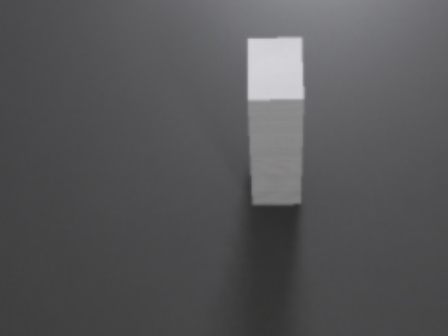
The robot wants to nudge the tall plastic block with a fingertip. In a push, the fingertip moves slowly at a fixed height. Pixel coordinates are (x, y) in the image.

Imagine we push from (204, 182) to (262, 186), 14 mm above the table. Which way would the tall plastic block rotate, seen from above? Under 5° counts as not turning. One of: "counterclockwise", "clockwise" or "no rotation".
counterclockwise
